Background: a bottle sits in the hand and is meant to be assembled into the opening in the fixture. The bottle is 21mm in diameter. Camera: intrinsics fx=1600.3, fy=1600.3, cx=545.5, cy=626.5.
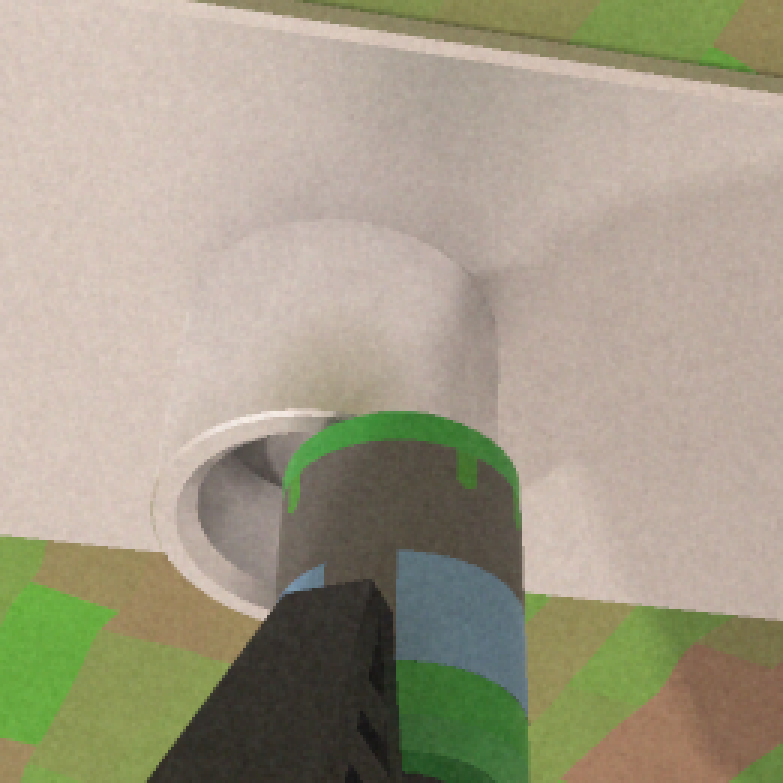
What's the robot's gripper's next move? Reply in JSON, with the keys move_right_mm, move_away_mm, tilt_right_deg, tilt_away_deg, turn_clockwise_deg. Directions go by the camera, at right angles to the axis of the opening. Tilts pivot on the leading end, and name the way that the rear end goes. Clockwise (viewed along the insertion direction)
{"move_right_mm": -6.8, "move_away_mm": 12.8, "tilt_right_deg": -2, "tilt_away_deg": -3, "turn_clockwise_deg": 0}
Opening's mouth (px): (323, 533)
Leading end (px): (402, 473)
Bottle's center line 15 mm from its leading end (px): (400, 611)
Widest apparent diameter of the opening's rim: 257 px
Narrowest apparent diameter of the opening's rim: 162 px
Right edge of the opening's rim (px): (450, 545)
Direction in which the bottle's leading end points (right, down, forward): [-0.04, -0.83, 0.55]
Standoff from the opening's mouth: 3 mm
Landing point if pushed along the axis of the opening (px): (404, 450)
